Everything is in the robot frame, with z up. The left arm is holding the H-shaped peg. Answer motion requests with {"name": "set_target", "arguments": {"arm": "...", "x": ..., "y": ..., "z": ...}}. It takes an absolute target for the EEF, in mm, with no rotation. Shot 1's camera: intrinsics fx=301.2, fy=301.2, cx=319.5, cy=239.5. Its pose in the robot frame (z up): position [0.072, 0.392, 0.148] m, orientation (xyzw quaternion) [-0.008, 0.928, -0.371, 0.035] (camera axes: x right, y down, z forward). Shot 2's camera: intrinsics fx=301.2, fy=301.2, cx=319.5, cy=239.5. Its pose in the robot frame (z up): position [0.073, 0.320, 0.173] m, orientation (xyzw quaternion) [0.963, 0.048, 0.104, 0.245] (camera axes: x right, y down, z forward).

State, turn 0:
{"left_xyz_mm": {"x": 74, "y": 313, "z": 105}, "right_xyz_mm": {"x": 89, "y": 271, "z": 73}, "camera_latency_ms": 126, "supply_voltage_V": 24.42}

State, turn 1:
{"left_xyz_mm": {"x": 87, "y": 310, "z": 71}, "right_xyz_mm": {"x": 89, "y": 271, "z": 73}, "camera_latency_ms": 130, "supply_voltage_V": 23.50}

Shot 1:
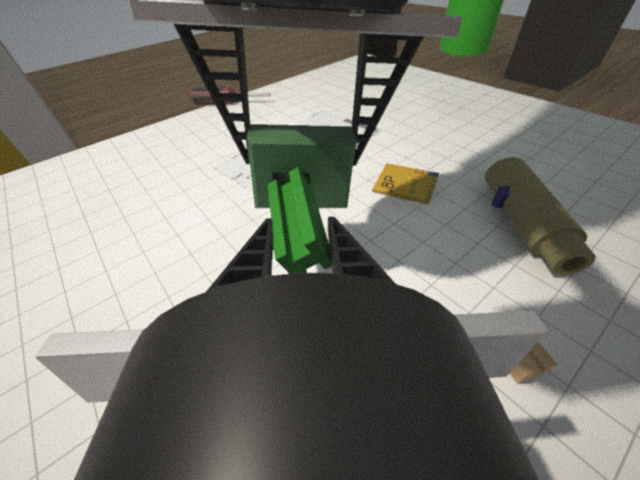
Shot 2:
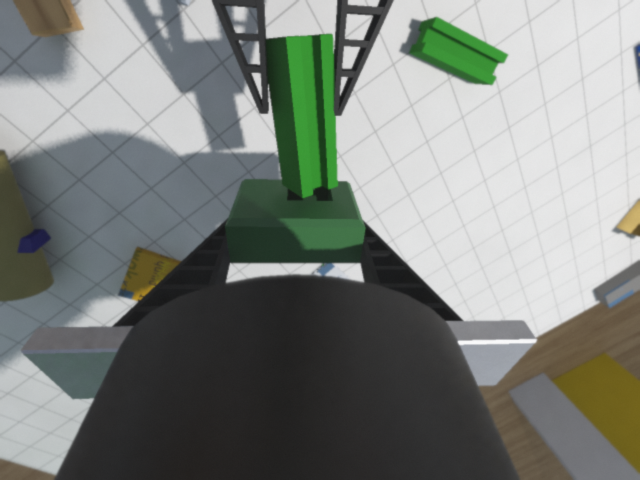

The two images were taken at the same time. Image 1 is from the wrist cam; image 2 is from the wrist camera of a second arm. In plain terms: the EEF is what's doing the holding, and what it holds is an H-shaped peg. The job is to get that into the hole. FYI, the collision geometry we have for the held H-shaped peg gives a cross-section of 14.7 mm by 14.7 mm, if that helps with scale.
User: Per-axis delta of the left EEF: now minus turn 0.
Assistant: {"x": 13, "y": -3, "z": -34}

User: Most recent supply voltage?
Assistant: 23.50 V

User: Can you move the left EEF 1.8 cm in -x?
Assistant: {"name": "set_target", "arguments": {"arm": "left", "x": 69, "y": 310, "z": 71}}

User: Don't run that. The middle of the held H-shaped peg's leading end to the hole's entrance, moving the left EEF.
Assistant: {"name": "set_target", "arguments": {"arm": "left", "x": 88, "y": 307, "z": 69}}
